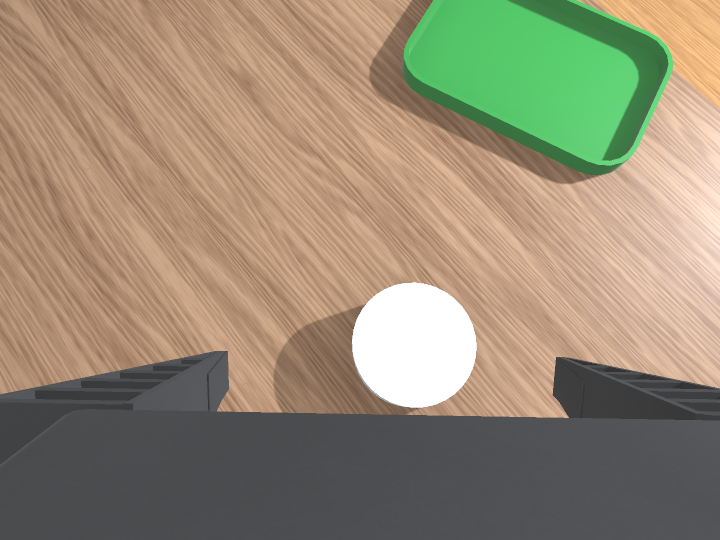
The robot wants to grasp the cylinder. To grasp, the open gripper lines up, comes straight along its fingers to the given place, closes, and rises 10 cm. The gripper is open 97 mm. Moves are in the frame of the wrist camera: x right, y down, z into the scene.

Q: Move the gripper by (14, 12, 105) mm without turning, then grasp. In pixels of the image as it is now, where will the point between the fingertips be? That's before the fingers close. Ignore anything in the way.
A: (405, 353)

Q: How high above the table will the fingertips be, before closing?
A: 20 mm

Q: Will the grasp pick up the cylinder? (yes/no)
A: yes
